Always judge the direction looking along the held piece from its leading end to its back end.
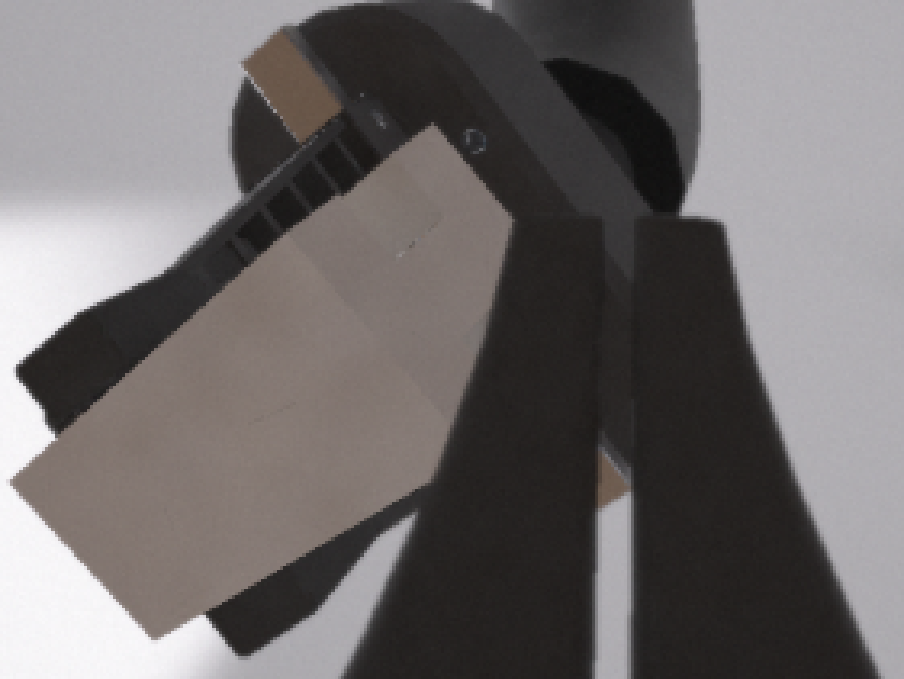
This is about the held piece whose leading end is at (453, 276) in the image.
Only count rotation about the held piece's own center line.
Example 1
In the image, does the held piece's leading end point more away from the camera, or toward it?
Toward

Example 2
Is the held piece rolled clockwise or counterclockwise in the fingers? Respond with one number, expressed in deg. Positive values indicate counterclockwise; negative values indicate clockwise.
4
